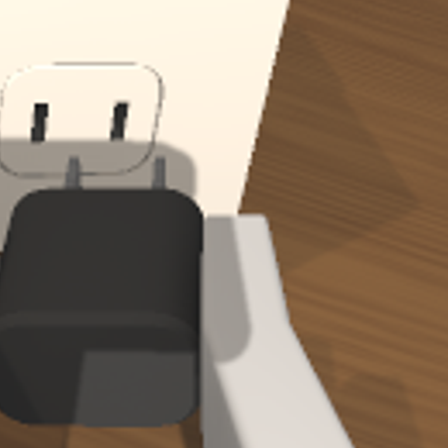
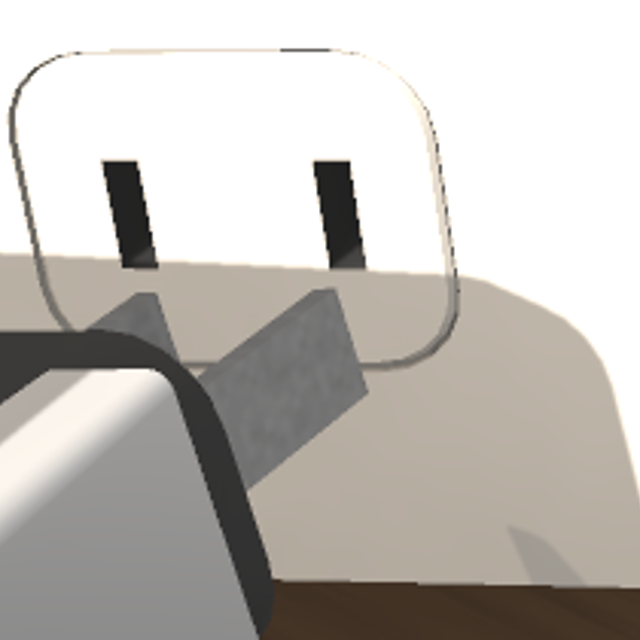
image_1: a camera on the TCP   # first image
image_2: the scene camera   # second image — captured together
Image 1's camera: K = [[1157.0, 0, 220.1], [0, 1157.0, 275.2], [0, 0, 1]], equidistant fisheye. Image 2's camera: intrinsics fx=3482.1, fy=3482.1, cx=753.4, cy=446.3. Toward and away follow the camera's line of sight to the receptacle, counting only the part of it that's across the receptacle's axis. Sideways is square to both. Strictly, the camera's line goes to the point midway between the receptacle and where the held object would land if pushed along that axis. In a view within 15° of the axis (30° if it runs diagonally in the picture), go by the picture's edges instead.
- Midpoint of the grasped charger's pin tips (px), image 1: x=118, y=172
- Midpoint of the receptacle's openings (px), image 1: x=79, y=122
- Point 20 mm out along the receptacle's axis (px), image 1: x=108, y=198
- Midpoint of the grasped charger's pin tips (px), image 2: x=255, y=339
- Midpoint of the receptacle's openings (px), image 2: x=234, y=214
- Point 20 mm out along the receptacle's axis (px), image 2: x=119, y=385
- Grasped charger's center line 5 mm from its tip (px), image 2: x=201, y=379
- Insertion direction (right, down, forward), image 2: [0.18, -0.51, 0.84]
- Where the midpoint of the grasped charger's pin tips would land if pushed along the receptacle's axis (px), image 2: x=308, y=254
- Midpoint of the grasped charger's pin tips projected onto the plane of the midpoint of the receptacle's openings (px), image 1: x=103, y=135
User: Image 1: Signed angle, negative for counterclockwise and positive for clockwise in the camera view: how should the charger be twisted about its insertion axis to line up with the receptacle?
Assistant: 10.4°
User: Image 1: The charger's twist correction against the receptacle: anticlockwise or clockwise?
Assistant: The twist correction is clockwise.
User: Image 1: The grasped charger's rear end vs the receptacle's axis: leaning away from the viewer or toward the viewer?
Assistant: Toward
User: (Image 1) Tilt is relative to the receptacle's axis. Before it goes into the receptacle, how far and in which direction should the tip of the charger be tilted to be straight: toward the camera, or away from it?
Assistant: 8.8° toward the camera
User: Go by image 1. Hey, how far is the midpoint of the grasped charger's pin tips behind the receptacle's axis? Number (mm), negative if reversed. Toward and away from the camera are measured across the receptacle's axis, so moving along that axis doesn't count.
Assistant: 4
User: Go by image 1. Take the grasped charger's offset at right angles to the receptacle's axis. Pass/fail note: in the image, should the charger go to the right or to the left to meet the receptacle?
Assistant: To the left
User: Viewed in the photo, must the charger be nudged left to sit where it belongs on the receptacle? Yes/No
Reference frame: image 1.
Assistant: Yes
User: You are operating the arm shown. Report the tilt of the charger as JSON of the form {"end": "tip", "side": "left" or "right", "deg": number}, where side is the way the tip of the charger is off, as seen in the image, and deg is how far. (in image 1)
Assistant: {"end": "tip", "side": "right", "deg": 15.8}
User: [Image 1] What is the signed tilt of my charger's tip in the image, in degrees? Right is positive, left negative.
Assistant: 15.8°
